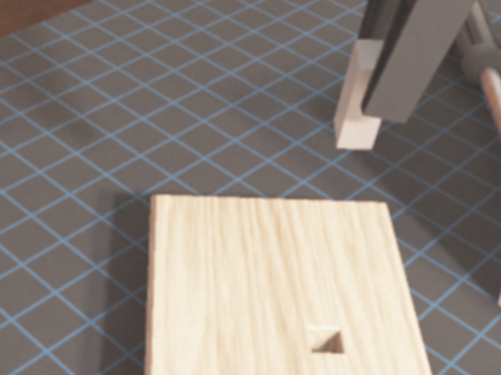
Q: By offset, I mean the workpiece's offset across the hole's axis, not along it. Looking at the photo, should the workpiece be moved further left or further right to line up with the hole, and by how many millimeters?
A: Further right, 2.0 mm

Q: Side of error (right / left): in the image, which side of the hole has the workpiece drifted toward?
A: Left

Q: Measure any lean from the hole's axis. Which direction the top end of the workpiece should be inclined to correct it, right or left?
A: It should be inclined to the left.

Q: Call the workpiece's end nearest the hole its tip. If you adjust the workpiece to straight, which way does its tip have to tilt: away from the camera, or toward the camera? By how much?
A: Toward the camera, 18.9 degrees
